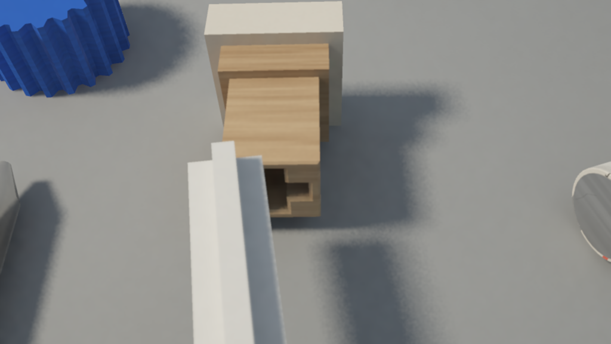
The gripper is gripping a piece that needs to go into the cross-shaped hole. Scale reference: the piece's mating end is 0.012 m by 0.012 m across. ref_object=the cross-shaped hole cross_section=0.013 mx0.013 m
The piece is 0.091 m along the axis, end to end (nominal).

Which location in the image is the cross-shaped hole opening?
[273, 192]
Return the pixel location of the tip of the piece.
[225, 165]
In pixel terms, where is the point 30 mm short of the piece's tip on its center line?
[240, 338]
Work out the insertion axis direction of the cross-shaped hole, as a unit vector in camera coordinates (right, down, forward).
[0.00, -0.79, 0.61]
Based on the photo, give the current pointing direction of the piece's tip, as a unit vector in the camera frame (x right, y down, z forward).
[-0.15, -0.78, 0.61]
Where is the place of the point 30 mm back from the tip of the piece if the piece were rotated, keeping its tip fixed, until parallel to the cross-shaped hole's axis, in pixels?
[206, 341]
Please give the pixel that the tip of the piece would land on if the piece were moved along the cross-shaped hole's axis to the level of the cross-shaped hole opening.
[227, 153]
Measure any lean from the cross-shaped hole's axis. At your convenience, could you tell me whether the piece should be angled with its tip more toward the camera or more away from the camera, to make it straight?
Toward
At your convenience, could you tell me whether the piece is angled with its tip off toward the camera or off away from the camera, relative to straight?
Away
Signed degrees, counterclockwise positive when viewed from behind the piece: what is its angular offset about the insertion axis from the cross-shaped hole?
-3
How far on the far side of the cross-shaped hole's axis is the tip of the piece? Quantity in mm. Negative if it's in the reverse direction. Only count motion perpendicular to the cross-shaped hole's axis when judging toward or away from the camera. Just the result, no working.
-10.2
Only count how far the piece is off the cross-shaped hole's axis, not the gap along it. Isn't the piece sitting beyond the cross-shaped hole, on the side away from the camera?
No
